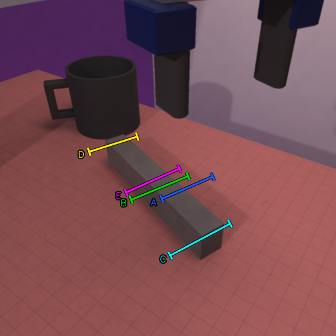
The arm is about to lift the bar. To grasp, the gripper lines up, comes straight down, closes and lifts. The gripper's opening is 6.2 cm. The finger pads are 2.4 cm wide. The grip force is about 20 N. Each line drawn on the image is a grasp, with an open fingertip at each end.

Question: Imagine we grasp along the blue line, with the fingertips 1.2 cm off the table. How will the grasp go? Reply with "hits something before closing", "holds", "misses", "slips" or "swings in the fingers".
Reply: hits something before closing
